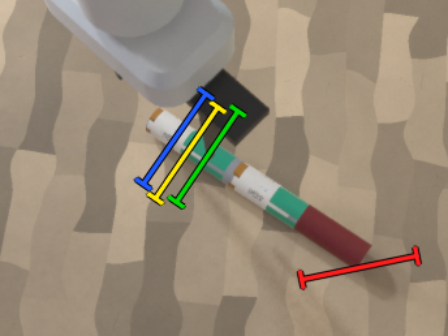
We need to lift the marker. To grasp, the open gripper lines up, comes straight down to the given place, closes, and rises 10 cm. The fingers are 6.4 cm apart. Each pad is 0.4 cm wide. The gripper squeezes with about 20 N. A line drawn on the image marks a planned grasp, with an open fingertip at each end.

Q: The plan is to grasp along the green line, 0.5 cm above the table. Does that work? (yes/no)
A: yes
